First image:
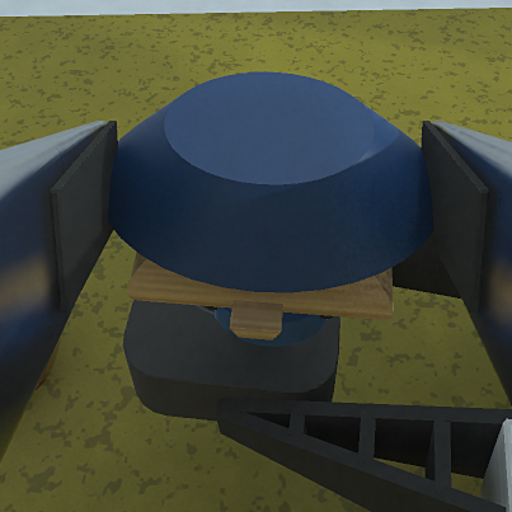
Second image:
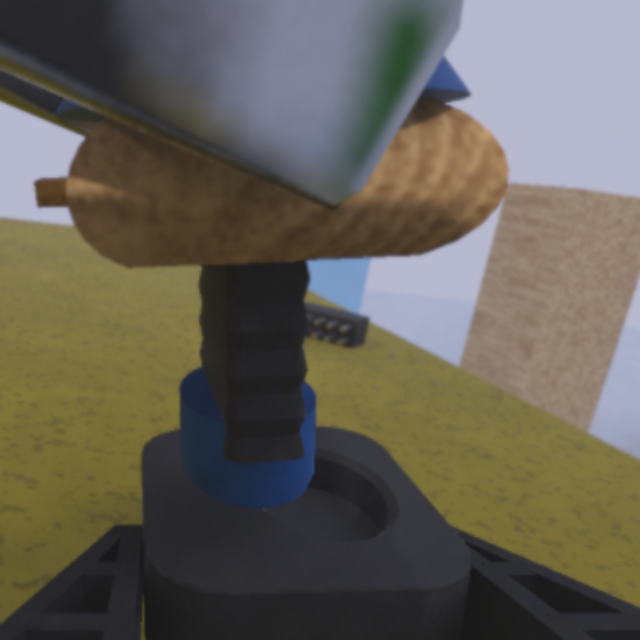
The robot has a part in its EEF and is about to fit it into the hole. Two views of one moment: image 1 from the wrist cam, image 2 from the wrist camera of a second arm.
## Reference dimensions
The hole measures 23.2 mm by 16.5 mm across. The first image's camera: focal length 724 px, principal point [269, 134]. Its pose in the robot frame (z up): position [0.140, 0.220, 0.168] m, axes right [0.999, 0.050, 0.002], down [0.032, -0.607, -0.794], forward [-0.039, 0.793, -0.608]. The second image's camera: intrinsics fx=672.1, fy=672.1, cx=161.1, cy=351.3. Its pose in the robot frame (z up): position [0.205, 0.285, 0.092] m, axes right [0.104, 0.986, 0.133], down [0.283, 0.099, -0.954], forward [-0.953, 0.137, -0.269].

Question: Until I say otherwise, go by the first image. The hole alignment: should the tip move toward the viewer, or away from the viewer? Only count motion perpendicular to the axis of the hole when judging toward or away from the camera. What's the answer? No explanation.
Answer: Away
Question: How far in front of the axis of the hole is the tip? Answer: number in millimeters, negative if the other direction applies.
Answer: 12.3
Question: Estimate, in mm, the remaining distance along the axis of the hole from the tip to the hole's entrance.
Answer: 7.4 mm
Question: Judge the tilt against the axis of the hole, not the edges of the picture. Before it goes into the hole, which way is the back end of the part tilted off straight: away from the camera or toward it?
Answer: The back end is tilted 2° toward the camera.
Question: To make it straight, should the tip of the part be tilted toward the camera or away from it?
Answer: The tip should be tilted 2° toward the camera.
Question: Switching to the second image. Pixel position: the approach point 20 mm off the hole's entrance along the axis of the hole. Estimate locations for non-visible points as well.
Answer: [331, 339]
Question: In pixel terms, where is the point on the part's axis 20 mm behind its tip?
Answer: [246, 293]
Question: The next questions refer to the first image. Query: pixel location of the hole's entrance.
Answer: [239, 278]
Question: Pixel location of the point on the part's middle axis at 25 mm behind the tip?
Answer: [269, 233]
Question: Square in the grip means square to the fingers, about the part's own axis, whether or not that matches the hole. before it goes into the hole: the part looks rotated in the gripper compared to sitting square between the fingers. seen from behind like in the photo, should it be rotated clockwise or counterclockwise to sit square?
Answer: counterclockwise
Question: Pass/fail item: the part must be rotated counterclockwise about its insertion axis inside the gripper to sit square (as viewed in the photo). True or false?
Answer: True
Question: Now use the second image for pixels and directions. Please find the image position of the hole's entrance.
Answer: [319, 487]
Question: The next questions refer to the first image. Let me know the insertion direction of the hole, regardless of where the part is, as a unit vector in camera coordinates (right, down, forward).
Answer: [0.00, 0.71, 0.71]
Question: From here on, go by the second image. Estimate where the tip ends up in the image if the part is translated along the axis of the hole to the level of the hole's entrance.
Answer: [243, 520]
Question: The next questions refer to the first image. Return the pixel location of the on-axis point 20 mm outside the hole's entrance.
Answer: [236, 218]
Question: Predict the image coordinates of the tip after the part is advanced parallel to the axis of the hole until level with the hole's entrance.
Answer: [270, 331]
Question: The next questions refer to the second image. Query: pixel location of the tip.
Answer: [245, 463]
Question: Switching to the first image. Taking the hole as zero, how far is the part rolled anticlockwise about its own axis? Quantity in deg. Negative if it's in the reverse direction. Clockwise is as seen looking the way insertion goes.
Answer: 1
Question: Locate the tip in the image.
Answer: [270, 311]
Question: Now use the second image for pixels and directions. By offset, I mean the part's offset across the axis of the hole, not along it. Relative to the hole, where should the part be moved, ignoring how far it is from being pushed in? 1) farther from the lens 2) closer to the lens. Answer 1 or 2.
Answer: 1
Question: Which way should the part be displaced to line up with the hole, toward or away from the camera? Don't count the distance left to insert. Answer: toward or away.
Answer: away
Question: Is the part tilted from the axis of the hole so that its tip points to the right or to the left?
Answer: Right
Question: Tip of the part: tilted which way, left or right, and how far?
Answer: 2° to the right
